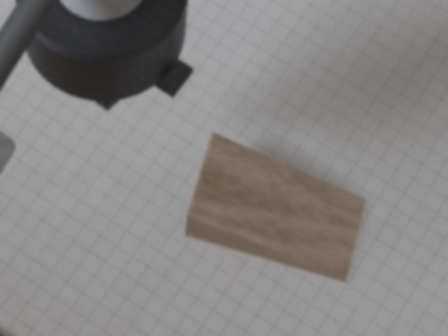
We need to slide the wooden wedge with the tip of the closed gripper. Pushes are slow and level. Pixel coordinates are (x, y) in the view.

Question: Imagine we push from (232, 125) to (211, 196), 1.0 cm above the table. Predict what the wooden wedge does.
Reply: It slides, and turns counterclockwise by about 30° (seen from above).
